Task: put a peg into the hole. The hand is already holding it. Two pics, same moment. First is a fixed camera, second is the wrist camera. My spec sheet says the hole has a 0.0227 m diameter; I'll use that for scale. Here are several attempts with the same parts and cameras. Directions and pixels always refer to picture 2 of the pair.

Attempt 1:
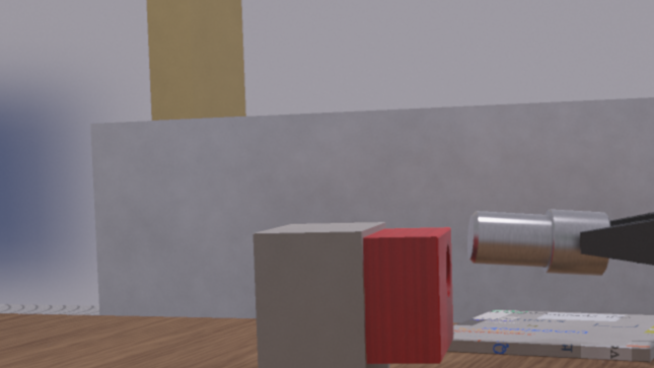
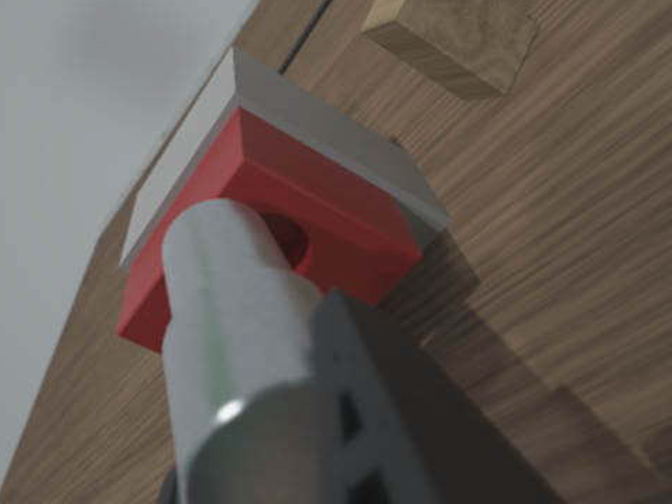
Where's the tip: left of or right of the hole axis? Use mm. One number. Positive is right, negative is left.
-10.1
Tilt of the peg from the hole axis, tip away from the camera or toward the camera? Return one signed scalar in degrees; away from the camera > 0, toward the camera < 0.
6.5
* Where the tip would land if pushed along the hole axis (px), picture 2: (215, 220)

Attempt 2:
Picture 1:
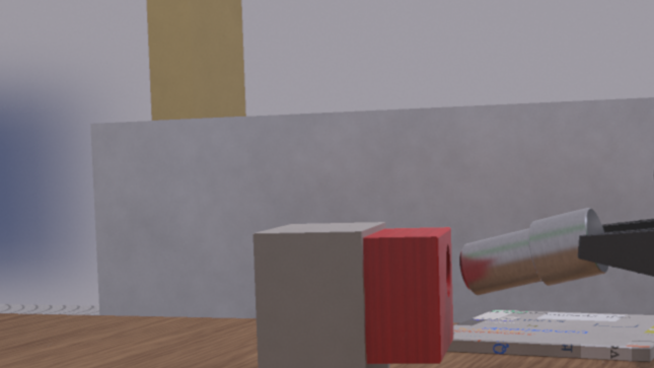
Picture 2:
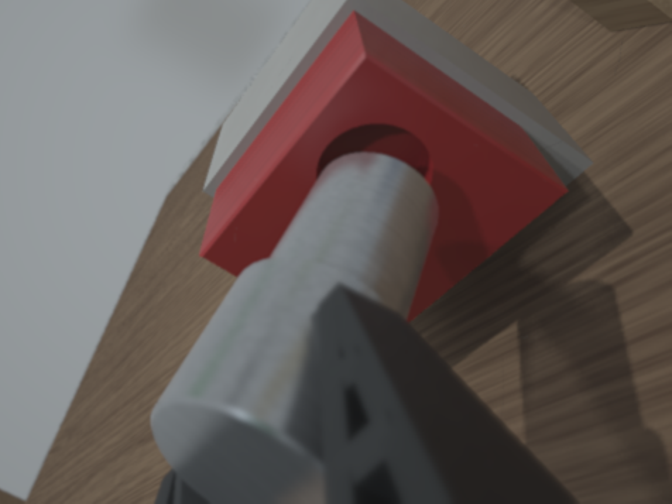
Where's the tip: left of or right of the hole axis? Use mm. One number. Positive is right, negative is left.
0.0
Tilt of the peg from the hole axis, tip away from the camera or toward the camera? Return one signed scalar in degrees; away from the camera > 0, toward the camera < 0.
-1.1
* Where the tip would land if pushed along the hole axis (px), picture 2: (373, 174)

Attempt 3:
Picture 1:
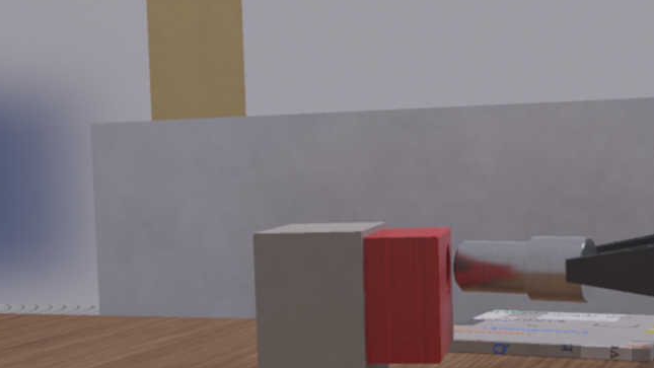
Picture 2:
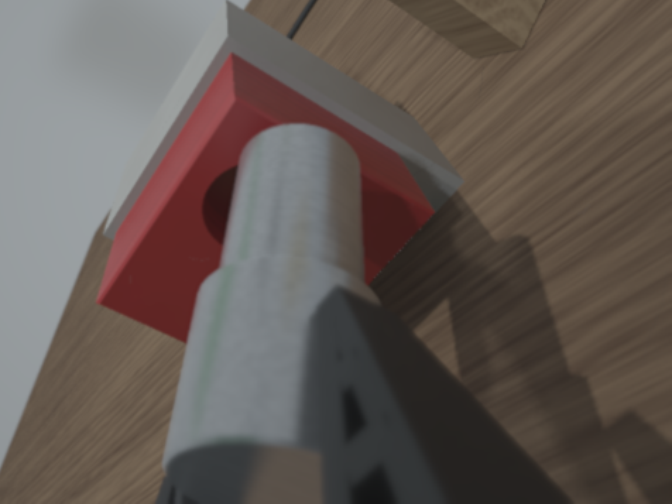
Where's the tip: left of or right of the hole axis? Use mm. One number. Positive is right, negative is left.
9.9
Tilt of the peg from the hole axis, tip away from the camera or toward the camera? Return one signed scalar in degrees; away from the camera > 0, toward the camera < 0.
-13.9
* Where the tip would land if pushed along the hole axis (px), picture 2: (296, 153)

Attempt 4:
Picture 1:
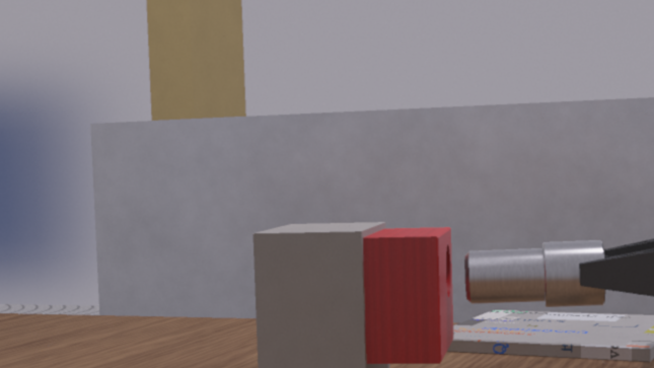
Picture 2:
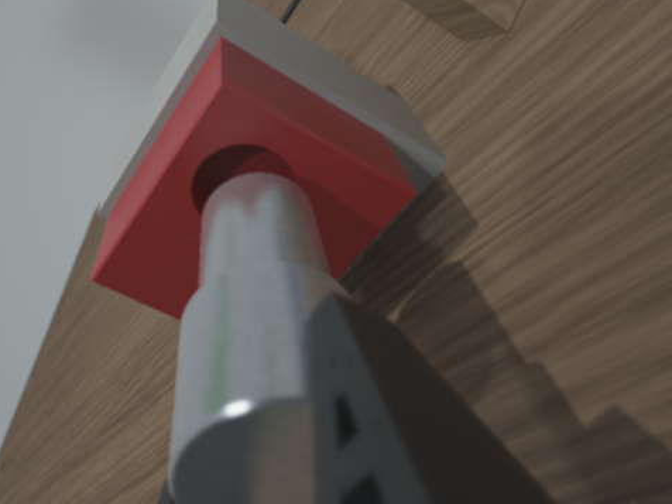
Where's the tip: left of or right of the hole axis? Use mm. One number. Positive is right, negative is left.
2.4
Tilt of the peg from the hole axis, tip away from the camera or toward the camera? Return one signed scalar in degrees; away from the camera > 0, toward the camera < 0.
2.0
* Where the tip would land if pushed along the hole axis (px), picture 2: (255, 197)

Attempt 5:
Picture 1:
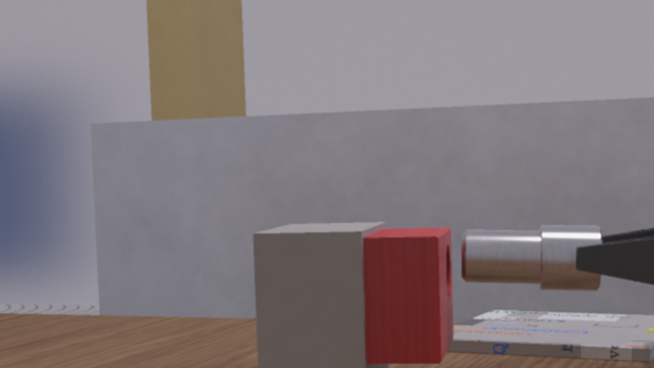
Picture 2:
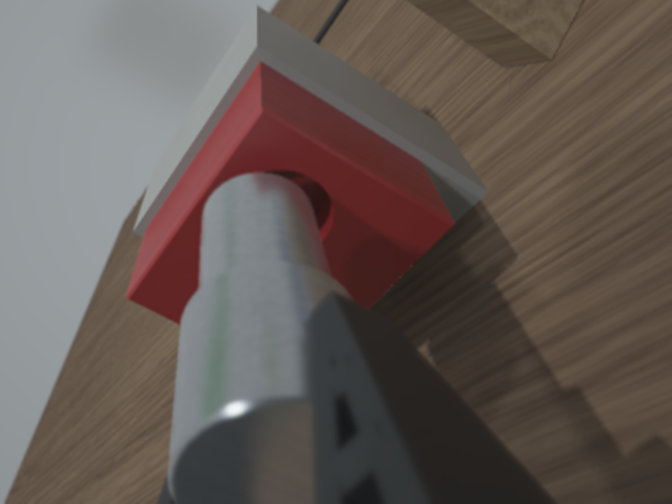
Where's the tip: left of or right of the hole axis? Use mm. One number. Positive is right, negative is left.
-4.8
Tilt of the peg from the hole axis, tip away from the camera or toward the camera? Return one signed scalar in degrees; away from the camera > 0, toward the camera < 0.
0.7
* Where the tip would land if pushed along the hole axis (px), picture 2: (257, 201)

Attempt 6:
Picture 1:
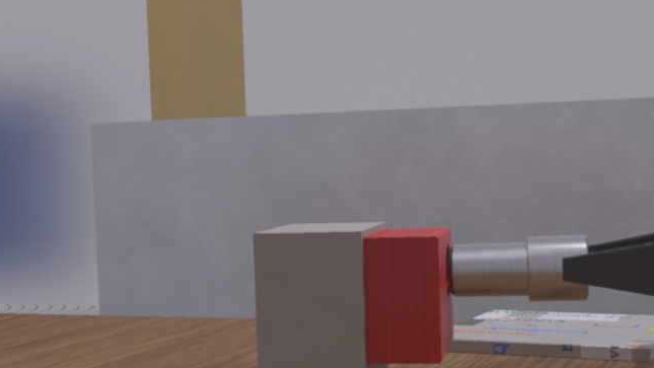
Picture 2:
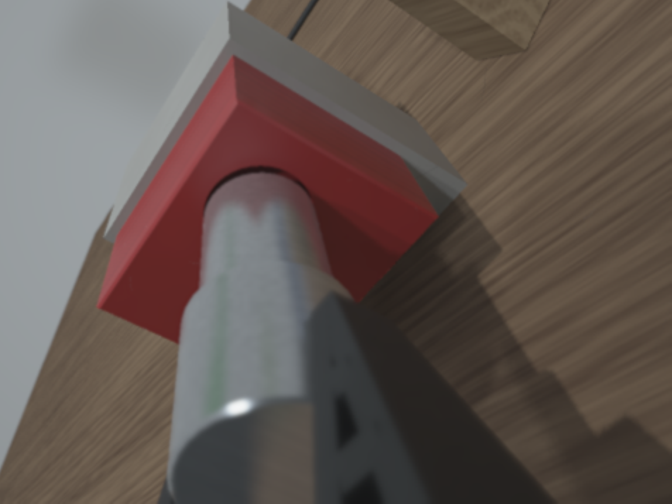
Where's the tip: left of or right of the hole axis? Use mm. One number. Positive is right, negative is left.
0.0
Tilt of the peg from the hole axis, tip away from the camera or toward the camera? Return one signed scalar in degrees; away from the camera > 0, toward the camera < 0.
0.1
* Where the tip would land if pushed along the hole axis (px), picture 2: (258, 214)
